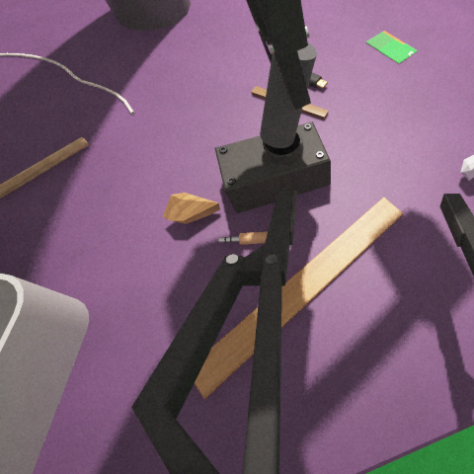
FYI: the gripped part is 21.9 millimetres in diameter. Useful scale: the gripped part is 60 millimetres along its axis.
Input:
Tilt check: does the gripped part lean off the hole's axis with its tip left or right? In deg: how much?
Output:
17.6° left
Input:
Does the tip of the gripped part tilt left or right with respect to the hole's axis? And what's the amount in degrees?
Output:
17.6° left
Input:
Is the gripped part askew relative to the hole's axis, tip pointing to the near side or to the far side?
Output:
near side
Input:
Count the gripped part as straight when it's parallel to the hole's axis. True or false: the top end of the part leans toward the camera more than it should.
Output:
False
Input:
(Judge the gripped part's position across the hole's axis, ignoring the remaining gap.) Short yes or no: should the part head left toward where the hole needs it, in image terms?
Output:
No
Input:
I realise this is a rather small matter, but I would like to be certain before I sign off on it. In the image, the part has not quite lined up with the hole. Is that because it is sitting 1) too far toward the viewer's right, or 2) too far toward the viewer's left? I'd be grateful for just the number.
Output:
2
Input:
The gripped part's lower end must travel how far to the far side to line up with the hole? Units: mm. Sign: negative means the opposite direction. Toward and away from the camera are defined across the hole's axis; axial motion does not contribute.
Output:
-2
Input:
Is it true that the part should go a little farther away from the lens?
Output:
No
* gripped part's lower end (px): (277, 135)
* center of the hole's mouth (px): (282, 140)
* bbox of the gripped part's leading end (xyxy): [259, 124, 294, 148]
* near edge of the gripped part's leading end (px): (280, 148)
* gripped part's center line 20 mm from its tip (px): (282, 111)
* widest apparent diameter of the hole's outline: 35 px
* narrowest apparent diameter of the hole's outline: 27 px
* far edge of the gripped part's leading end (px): (274, 124)
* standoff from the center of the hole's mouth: 4 mm
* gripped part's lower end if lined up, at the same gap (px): (281, 137)
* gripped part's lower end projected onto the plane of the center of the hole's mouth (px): (278, 139)
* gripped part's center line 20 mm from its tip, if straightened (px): (272, 113)
